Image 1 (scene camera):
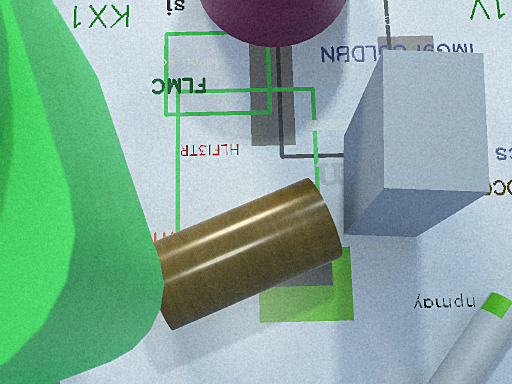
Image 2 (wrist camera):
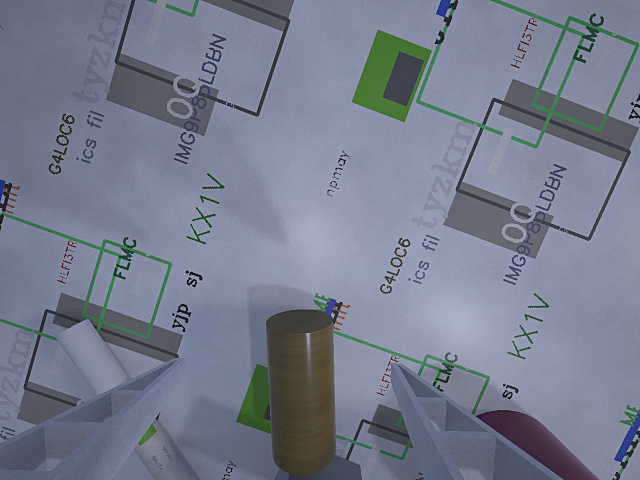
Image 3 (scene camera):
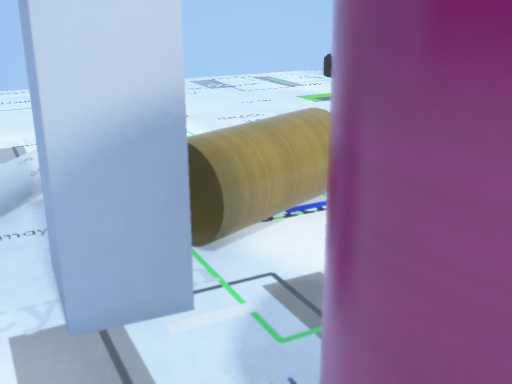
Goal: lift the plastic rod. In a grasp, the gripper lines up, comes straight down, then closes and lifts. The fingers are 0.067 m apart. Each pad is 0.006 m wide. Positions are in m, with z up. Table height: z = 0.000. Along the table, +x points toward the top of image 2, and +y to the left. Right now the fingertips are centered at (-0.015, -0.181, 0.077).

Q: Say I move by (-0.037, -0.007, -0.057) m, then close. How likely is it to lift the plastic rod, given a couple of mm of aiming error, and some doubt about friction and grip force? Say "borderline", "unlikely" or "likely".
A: likely
